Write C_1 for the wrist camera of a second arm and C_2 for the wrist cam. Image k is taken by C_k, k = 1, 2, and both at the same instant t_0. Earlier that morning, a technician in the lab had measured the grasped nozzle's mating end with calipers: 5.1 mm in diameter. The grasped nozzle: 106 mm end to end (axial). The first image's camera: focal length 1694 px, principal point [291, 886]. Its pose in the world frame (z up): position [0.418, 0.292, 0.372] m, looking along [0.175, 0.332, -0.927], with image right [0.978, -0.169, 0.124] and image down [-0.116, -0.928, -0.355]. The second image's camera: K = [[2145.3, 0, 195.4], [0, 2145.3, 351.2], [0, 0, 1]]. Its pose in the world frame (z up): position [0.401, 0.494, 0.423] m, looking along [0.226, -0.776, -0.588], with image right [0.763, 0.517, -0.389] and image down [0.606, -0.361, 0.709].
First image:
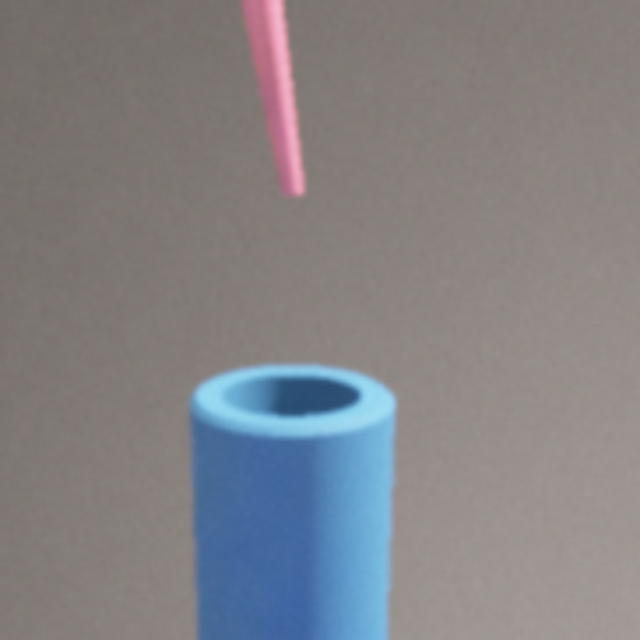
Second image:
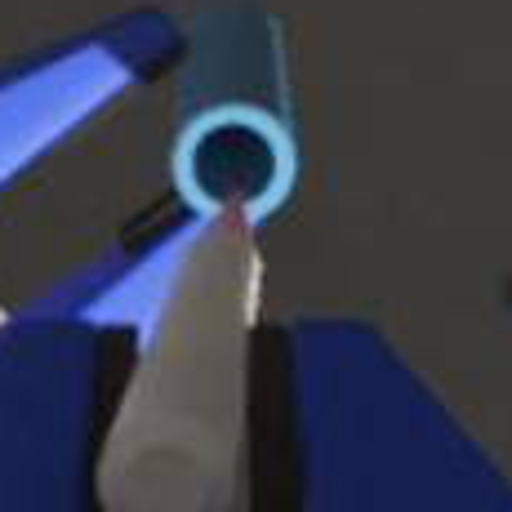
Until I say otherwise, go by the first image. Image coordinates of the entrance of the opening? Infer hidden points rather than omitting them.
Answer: [291, 395]

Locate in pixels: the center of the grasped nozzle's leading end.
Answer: [292, 193]

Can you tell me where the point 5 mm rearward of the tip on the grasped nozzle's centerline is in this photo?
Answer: [275, 89]

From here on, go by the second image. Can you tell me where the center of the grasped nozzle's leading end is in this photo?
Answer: [237, 195]

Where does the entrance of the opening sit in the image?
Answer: [233, 164]

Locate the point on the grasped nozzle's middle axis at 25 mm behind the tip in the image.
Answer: [228, 230]

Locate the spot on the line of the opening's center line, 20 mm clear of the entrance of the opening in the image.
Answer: [235, 231]

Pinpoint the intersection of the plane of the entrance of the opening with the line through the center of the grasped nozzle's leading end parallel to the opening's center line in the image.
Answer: [236, 162]

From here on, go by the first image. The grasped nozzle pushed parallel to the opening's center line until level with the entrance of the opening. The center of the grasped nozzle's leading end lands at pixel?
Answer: [292, 393]

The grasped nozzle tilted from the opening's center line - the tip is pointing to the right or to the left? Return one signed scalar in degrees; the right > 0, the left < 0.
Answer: 10

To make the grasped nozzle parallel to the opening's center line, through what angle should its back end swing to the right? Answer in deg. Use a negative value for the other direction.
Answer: 10

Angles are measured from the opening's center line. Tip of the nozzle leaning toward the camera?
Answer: Yes

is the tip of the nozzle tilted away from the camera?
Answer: no

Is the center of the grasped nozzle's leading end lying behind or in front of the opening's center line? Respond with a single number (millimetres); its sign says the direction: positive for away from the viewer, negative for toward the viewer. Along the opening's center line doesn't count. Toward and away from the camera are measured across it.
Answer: 0.3
